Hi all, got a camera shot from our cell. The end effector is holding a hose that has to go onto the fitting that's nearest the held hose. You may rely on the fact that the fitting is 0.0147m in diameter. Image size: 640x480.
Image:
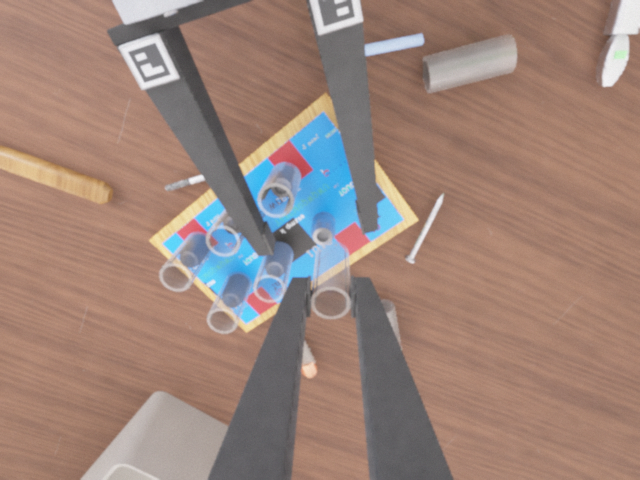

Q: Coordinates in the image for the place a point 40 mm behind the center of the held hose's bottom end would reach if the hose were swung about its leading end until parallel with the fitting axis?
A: [331, 295]
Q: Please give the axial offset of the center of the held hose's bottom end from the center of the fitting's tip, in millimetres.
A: 15 mm
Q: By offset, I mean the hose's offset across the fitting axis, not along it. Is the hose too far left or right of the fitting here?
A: right
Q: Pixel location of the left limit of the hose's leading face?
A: [315, 254]
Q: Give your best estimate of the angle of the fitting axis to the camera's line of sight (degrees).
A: 25°
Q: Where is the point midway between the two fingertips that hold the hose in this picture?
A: [330, 287]
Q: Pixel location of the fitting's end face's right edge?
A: [332, 237]
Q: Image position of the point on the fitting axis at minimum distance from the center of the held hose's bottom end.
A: [322, 248]
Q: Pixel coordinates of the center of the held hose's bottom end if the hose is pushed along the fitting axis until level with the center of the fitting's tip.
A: [332, 243]
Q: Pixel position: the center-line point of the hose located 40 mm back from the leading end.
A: [330, 299]
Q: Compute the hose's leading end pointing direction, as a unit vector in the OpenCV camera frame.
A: [0.05, -0.48, 0.88]
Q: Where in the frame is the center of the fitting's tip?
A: [322, 236]
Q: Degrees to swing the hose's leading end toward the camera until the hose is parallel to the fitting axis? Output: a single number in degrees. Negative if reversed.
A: -3
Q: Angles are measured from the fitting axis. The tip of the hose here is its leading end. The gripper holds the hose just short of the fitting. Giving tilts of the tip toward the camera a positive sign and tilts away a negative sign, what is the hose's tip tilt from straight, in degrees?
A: +3°
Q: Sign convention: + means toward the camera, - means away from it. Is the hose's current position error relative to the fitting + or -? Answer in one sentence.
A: The error is -.
